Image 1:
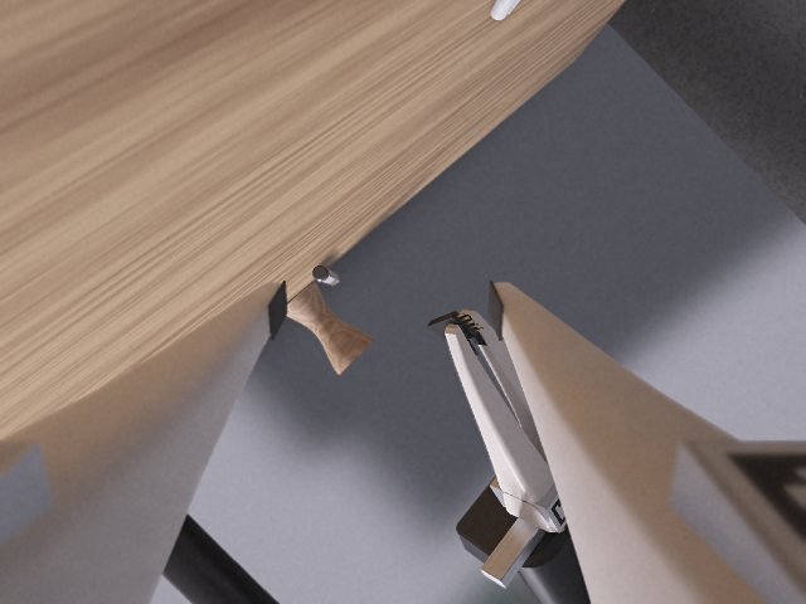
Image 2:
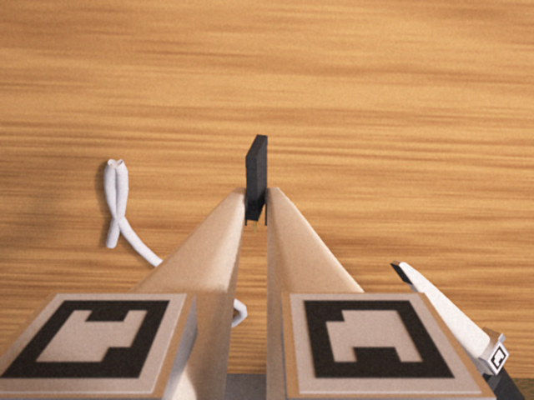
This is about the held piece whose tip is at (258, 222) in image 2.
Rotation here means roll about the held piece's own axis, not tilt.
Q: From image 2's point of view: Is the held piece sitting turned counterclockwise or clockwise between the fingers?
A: Clockwise

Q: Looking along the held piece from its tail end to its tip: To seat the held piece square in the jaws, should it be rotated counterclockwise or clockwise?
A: Counterclockwise

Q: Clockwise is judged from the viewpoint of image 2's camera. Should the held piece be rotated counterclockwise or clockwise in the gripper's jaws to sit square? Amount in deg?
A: Counterclockwise, 13°
